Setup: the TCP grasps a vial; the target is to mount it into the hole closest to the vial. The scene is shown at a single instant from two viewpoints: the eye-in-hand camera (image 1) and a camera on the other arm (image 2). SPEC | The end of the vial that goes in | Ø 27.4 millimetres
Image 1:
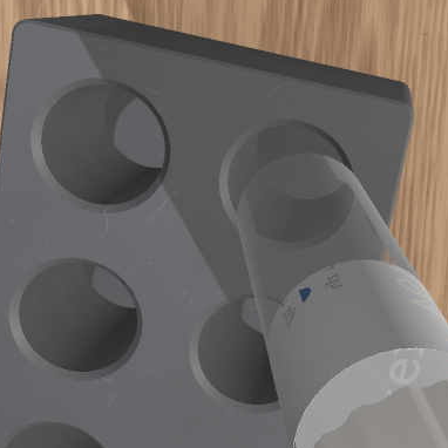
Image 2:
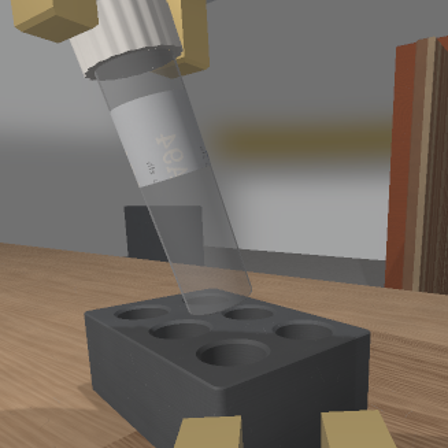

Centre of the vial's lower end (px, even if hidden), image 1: (302, 212)
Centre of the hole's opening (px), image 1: (287, 186)
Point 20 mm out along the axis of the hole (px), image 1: (275, 206)
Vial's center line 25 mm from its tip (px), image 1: (323, 263)
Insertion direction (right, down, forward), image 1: [-0.03, -0.23, 0.97]
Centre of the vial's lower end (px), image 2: (221, 301)
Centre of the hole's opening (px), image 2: (233, 351)
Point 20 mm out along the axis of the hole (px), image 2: (231, 306)
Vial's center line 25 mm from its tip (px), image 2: (200, 244)
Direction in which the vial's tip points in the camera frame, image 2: [0.28, 0.90, 0.33]
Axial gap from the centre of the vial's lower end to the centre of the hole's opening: 24 mm
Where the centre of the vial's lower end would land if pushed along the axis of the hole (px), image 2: (223, 355)
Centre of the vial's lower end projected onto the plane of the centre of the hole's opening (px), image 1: (312, 187)
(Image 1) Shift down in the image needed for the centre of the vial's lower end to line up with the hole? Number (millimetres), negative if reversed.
0
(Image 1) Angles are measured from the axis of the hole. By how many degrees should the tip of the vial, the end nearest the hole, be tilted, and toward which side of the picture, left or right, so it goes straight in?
15° to the right
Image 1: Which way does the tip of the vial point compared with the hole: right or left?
Left
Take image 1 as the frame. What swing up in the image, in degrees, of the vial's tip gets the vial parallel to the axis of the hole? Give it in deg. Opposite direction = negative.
-9
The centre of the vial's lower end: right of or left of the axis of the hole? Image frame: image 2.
Left
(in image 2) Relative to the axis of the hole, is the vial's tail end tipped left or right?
Left
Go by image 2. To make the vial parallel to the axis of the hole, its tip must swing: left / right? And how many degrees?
17° left
